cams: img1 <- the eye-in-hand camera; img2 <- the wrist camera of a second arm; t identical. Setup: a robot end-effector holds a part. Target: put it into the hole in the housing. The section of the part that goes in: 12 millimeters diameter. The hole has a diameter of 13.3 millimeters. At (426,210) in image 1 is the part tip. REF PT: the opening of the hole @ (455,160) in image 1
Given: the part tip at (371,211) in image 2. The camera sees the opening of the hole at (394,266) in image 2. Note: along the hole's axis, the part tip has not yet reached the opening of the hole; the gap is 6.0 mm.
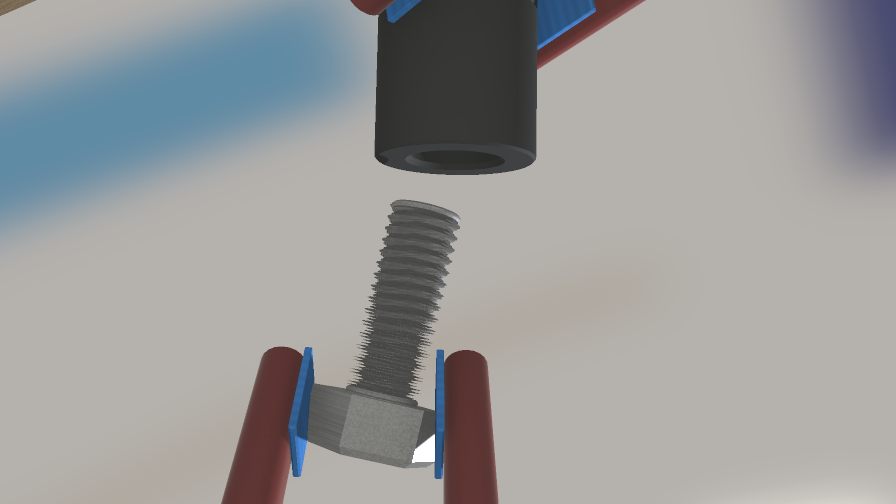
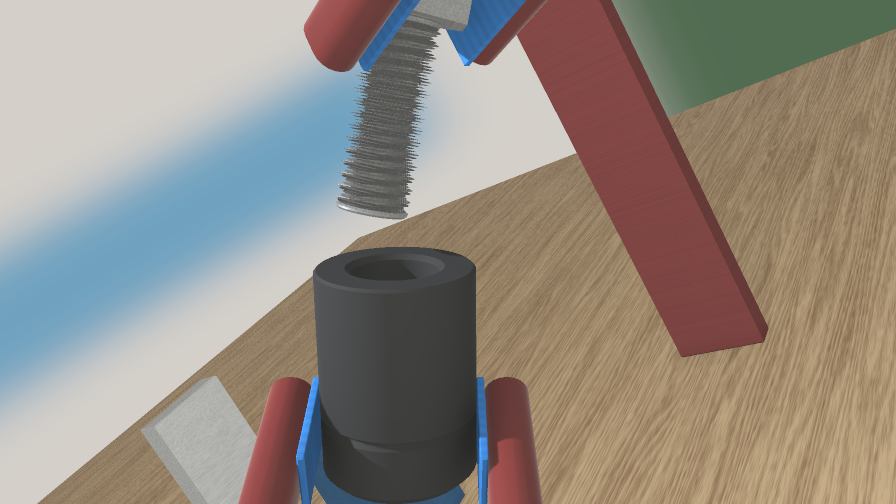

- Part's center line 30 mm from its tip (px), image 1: (382,393)
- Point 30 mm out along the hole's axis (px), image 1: (451,363)
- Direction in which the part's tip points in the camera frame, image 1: [0.23, -0.96, 0.16]
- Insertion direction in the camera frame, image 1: [0.02, -0.99, 0.10]
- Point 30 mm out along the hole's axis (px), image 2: (388,59)
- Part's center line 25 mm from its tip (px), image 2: (398,54)
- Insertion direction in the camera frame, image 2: [0.01, 0.97, 0.25]
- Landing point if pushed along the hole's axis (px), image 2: (372,248)
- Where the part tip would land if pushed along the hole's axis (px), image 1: (427,173)

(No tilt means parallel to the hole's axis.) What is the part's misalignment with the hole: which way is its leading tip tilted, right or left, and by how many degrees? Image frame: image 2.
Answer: Left, 12 degrees

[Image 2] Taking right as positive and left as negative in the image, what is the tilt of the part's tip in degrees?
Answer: -12°

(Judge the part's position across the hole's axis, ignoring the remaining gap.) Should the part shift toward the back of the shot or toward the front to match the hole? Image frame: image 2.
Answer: Toward the front

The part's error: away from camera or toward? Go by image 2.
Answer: Away from the camera.

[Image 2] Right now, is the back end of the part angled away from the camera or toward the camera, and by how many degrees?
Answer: Away from the camera, 4 degrees

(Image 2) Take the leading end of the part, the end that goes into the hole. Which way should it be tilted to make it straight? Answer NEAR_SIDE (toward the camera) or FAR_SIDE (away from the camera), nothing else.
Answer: FAR_SIDE

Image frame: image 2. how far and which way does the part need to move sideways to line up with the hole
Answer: 3 mm right

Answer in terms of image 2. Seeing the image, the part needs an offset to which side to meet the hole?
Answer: The right

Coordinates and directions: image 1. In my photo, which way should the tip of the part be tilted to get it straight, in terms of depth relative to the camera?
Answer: Toward the camera

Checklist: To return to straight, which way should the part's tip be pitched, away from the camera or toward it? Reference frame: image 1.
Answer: The tip should be pitched 4° toward the camera.
